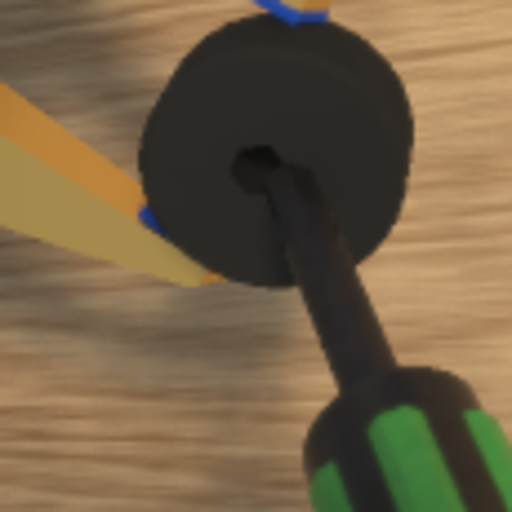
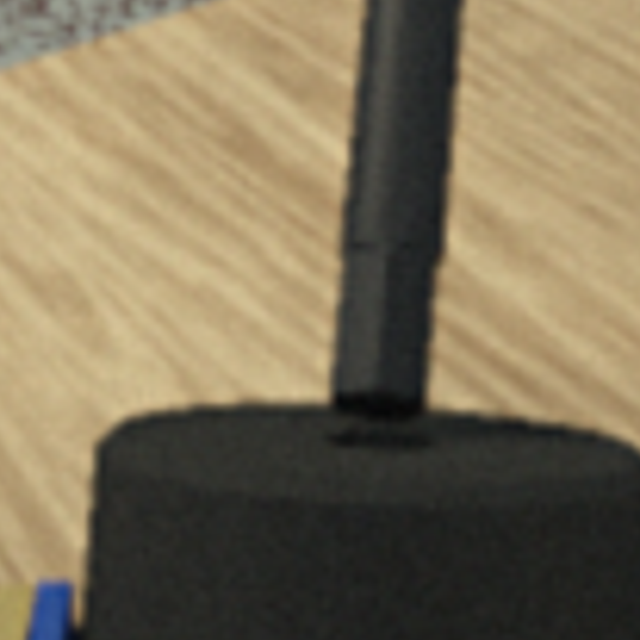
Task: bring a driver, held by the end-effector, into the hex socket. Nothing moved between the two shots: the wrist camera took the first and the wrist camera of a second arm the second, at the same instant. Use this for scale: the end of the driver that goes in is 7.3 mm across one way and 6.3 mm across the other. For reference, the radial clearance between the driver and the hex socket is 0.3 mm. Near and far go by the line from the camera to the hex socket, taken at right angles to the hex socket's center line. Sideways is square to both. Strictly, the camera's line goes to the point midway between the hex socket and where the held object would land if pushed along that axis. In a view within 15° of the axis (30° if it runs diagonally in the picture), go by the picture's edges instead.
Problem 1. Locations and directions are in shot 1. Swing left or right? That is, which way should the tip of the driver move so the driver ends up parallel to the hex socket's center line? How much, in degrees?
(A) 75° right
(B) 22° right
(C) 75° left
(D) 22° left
B

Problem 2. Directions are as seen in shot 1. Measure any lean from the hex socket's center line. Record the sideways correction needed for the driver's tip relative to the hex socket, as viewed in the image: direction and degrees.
Right, 22°

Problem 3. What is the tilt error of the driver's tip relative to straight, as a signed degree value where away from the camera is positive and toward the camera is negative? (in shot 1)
-3°

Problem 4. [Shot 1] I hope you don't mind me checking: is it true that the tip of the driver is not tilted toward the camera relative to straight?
No
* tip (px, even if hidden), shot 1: (288, 182)
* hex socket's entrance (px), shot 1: (258, 170)
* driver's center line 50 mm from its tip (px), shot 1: (389, 427)
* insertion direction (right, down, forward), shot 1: [-0.05, -0.36, 0.93]
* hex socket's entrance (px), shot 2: (381, 441)
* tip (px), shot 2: (377, 410)
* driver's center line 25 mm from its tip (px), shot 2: (409, 52)
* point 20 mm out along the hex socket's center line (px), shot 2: (399, 116)
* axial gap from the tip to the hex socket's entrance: 1.3 mm
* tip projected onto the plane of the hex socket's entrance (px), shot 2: (376, 431)
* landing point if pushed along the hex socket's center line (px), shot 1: (289, 178)

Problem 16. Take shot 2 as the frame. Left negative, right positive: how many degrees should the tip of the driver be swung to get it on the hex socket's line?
2°

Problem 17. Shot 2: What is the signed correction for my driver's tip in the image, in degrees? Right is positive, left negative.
2°
